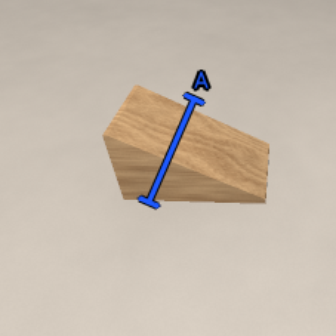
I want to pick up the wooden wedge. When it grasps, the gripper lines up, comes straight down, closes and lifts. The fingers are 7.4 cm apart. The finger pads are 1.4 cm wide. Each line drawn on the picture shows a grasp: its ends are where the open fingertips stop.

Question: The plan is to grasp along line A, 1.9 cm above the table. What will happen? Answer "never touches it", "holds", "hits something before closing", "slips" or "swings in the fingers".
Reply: holds
